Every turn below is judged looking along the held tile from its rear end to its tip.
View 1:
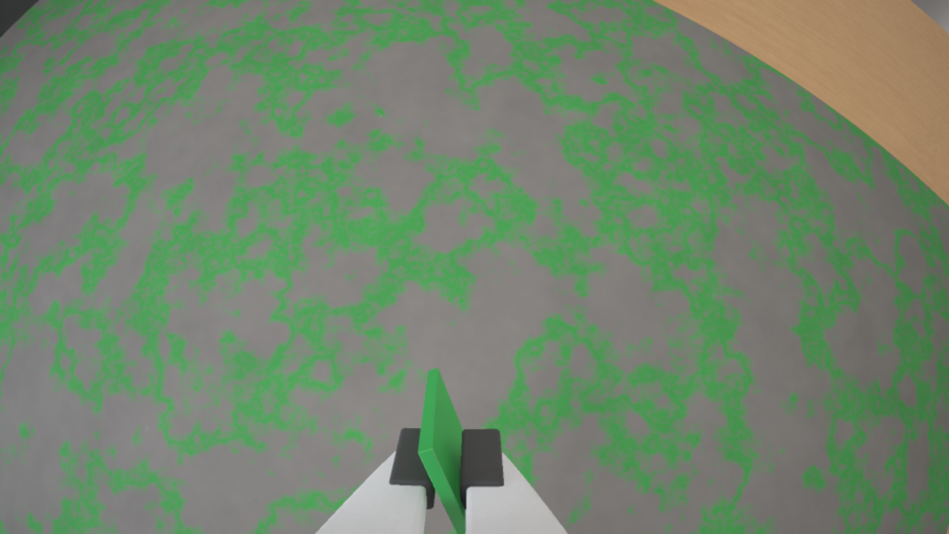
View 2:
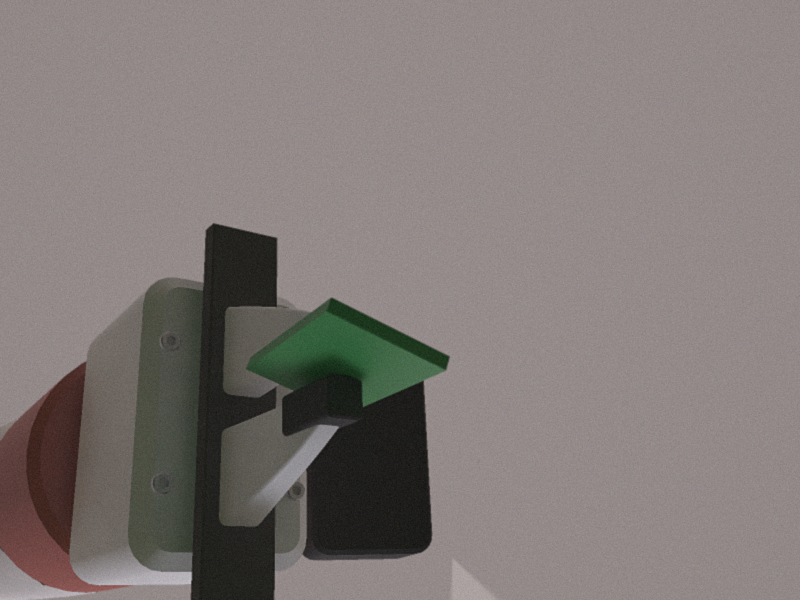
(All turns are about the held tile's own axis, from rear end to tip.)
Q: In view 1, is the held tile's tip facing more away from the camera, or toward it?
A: away
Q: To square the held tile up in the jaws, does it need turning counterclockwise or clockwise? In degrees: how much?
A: clockwise, 19°
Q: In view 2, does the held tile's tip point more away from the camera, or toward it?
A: toward
